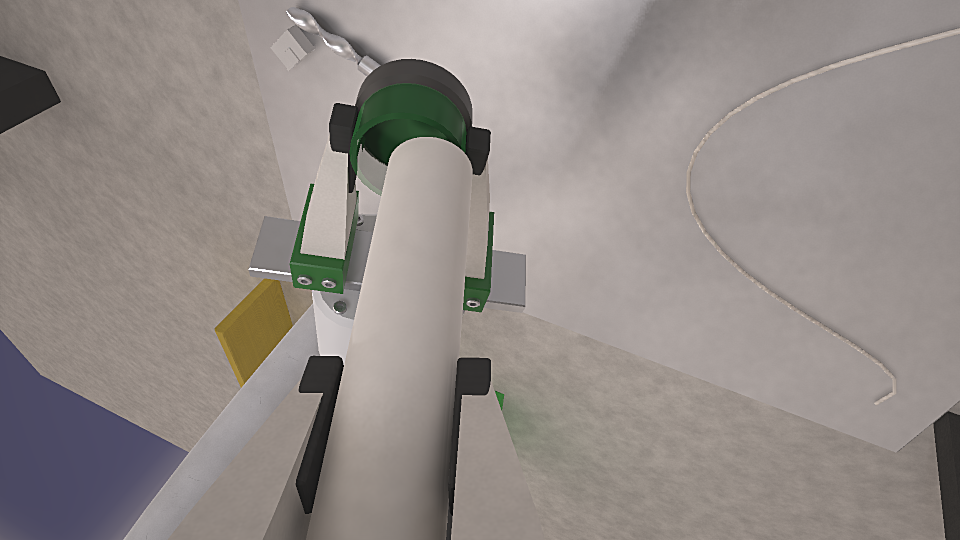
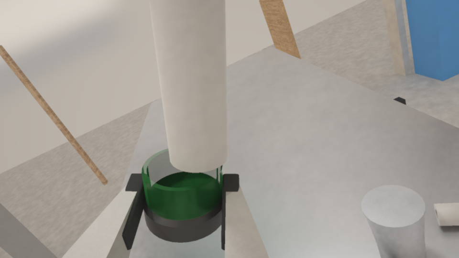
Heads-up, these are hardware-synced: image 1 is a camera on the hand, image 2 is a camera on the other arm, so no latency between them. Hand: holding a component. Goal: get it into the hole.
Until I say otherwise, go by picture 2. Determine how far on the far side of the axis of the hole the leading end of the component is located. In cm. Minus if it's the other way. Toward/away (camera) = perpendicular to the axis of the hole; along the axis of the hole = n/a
+0.01

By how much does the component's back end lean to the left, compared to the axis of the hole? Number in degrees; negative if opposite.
+1

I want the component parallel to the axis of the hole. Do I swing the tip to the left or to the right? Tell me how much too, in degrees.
left, 1 degree
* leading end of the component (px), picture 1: x=430, y=171
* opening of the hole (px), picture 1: x=407, y=161
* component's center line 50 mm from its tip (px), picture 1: x=407, y=331
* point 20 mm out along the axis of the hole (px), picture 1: x=398, y=214
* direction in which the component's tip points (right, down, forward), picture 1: [0.04, -0.76, 0.65]
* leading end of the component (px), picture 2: x=199, y=155
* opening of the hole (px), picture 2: x=182, y=165
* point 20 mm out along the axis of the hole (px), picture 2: x=178, y=117
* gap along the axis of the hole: 0.37 cm
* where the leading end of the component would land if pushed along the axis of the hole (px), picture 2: x=199, y=163
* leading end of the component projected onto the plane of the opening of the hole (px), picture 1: x=431, y=162
